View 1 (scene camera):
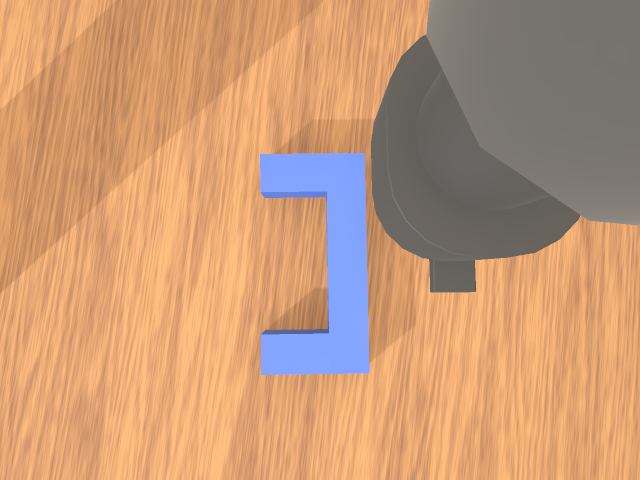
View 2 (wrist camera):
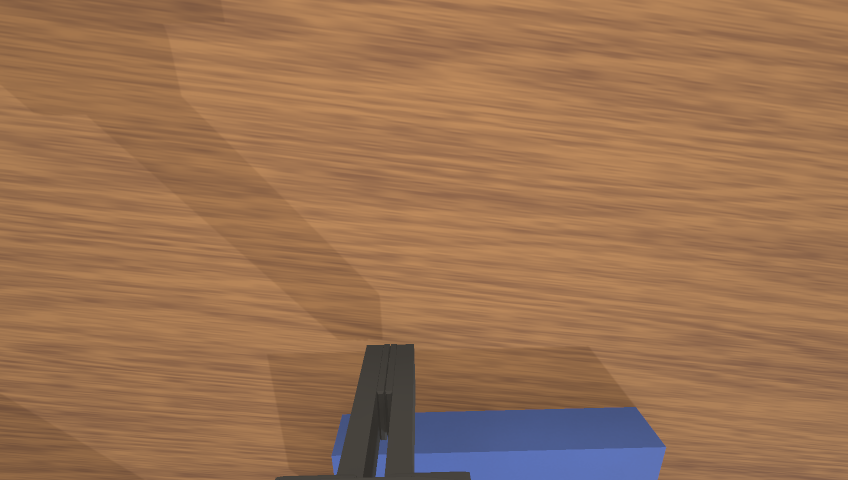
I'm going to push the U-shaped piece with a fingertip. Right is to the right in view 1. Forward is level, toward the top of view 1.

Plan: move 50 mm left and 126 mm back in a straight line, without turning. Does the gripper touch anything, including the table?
Yes.
